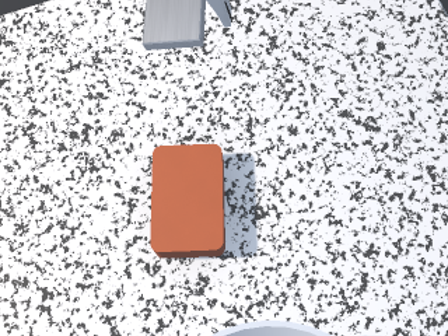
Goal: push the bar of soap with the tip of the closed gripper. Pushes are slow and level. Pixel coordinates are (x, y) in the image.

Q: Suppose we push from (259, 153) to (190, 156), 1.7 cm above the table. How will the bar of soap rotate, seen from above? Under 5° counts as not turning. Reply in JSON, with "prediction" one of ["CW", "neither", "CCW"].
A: {"prediction": "CCW"}

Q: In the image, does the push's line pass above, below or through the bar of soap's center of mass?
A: Above it
